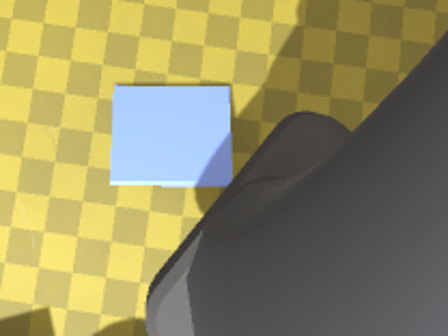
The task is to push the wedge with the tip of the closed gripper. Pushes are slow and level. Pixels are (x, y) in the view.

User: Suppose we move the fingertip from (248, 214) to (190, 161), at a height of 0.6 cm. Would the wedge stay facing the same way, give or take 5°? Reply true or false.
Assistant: false
